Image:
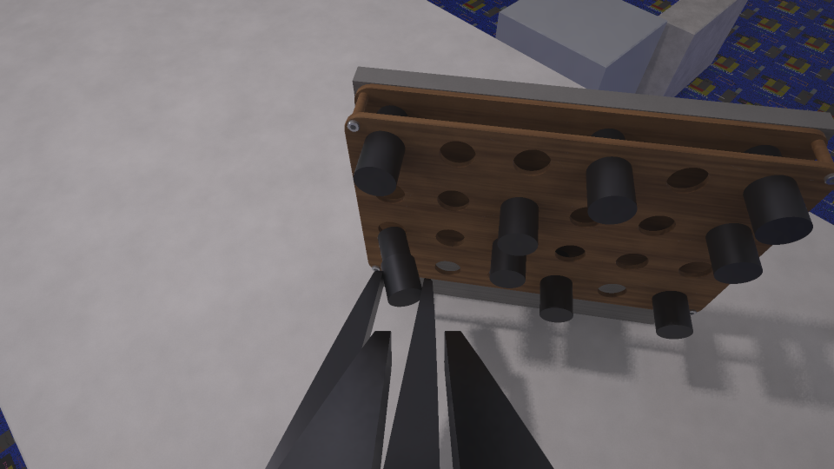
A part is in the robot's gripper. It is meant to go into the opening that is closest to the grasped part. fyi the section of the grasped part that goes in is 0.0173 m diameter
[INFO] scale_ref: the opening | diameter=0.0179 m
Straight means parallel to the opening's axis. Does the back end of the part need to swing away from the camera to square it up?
Yes
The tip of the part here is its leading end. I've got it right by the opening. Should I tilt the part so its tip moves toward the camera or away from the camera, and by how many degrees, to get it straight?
Tip toward the camera, 4°
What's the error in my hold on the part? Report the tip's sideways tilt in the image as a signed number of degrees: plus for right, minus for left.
-21°
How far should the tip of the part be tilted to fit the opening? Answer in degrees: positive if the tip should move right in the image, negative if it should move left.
+21°
